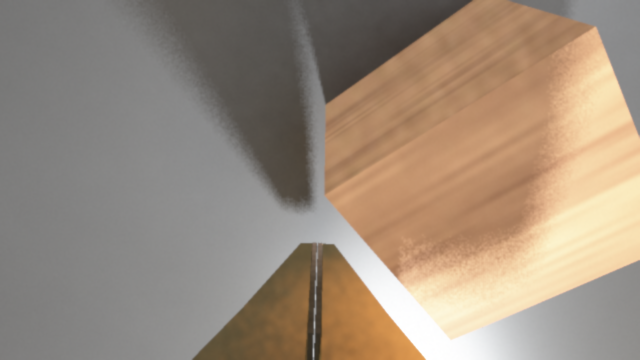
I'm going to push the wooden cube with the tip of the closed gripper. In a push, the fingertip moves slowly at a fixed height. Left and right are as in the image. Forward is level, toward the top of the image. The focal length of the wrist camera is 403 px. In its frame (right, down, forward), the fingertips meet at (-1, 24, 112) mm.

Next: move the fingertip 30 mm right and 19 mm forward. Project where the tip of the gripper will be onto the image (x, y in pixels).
(432, 208)

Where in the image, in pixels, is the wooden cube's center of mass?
(467, 159)

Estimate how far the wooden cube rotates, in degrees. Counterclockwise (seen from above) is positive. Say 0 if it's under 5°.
39
